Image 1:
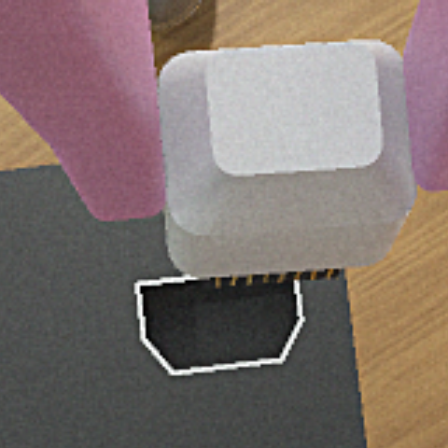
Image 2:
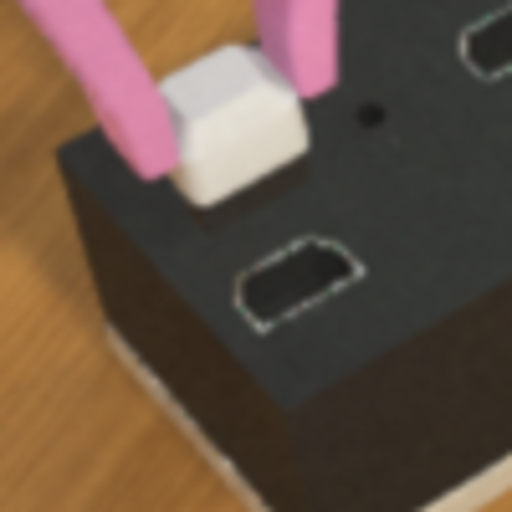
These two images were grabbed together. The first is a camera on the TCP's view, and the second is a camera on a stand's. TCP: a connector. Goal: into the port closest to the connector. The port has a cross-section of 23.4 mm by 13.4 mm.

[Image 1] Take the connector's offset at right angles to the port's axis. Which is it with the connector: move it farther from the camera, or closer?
Move it closer to the camera, 1 mm.
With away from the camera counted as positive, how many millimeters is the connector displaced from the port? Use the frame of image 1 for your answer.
1 mm
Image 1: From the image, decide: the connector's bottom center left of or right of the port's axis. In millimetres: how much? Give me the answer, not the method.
Right, 6 mm
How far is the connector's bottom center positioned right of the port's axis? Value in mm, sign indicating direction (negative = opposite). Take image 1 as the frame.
6
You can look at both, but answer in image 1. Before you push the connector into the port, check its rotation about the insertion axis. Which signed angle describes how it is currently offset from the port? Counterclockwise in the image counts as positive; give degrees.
-2°
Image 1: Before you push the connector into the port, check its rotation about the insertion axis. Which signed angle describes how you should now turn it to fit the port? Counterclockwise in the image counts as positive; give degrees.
+2°
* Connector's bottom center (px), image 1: (267, 231)
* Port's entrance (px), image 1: (221, 320)
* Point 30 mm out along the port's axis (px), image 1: (221, 248)
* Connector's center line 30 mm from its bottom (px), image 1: (293, 113)
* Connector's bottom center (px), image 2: (244, 188)
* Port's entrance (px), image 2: (293, 279)
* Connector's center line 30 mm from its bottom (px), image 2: (213, 86)
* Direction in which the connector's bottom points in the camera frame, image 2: [0.00, 0.54, 0.84]
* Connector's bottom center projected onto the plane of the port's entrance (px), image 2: (269, 294)
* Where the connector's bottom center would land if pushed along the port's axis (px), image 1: (259, 314)
